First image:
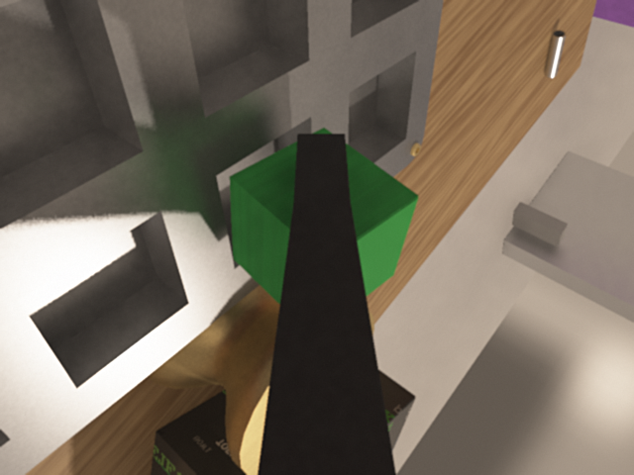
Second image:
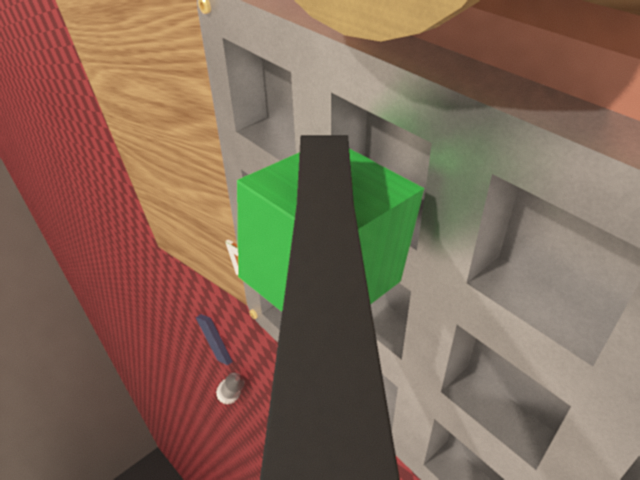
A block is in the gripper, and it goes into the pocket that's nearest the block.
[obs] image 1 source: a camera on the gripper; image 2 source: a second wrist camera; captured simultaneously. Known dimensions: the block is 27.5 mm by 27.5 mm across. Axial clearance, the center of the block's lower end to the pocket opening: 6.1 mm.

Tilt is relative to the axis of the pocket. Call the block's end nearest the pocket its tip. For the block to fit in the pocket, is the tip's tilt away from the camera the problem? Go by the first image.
No
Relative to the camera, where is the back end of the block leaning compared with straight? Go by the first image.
Away from the camera
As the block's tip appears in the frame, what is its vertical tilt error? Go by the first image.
Tip tilted up
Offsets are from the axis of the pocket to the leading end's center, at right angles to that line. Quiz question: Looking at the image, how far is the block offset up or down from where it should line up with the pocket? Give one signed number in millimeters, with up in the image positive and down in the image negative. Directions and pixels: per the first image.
+0.7 mm
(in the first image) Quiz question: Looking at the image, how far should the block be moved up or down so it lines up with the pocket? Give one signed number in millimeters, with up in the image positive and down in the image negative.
-0.7 mm
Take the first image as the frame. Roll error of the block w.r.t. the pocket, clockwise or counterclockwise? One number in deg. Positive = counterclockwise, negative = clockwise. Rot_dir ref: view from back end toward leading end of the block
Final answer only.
-2
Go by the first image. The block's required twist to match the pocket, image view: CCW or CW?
CCW
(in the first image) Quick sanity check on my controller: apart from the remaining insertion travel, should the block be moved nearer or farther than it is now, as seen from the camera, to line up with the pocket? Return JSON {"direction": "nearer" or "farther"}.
{"direction": "farther"}
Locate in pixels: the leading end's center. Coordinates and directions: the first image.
(276, 194)
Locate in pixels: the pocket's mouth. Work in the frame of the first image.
(272, 194)
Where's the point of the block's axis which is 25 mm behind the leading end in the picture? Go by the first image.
(350, 256)
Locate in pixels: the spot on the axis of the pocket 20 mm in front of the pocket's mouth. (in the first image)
(330, 229)
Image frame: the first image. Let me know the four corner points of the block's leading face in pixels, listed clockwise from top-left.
(228, 175), (323, 126), (313, 208), (232, 258)
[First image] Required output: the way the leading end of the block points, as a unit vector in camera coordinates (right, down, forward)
[-0.68, -0.59, 0.43]
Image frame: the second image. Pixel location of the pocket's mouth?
(374, 172)
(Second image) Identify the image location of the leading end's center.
(367, 210)
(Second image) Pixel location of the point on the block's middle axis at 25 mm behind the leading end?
(294, 253)
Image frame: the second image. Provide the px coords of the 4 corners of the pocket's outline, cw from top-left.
(330, 92), (431, 143), (416, 250), (331, 194)
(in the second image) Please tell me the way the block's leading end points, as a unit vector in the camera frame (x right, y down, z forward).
[0.68, -0.41, 0.60]
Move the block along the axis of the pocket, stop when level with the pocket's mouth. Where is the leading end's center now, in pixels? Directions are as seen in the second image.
(384, 199)
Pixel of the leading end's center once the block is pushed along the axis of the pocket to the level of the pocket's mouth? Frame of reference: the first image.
(258, 183)
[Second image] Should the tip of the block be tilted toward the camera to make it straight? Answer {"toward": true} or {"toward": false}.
{"toward": true}
